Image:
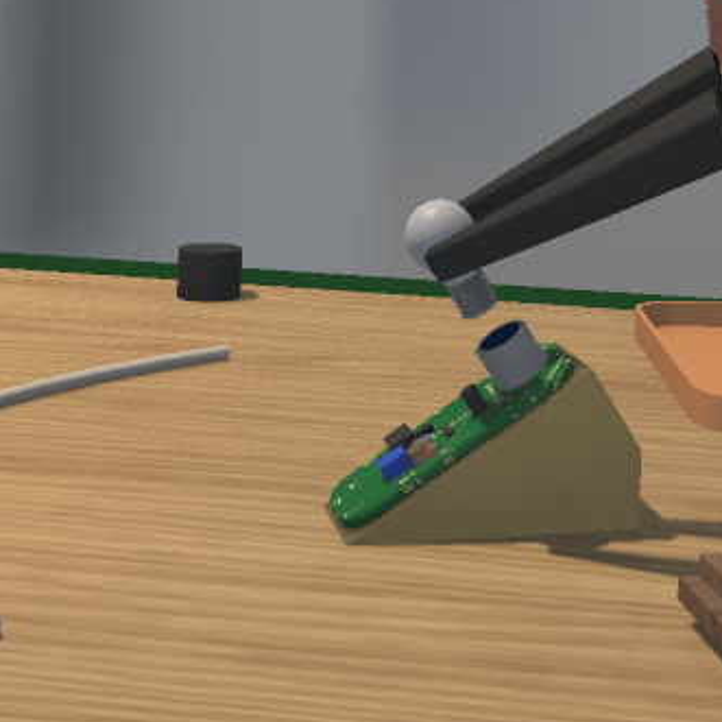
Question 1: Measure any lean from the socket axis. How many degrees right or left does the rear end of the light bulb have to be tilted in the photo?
2° left.

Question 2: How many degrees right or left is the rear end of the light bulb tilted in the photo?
2° right.

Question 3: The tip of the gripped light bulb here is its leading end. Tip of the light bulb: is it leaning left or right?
Left.
